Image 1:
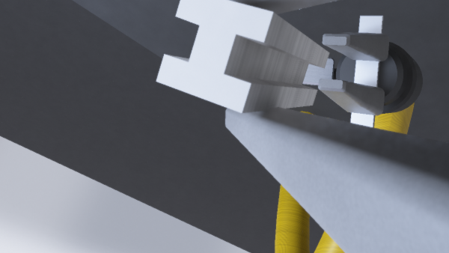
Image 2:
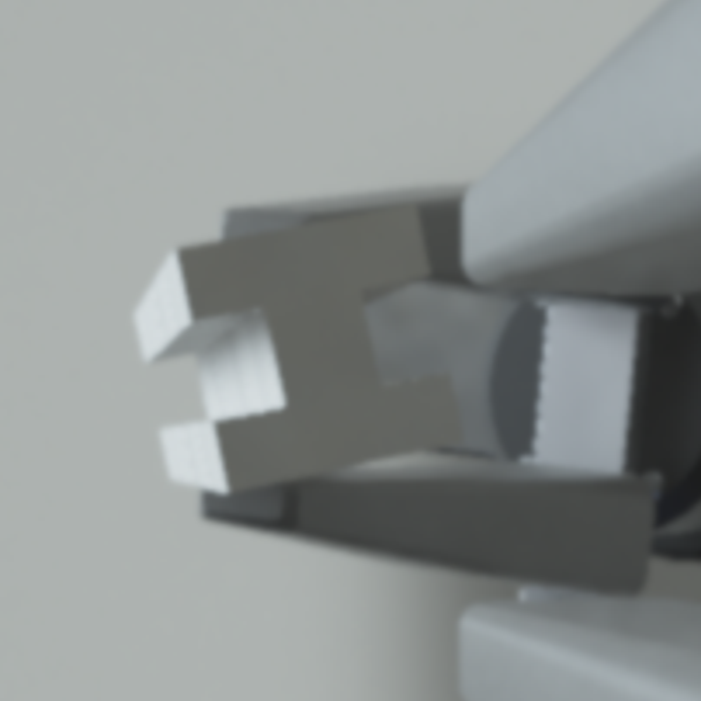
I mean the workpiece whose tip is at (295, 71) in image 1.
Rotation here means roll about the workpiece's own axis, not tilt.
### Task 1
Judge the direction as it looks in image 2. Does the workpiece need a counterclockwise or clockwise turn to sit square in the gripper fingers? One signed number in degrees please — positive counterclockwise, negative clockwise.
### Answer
-16

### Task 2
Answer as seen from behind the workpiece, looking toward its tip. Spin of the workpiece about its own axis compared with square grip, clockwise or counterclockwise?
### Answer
clockwise

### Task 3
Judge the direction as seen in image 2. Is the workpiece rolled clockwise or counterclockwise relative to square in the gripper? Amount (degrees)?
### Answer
16° counterclockwise
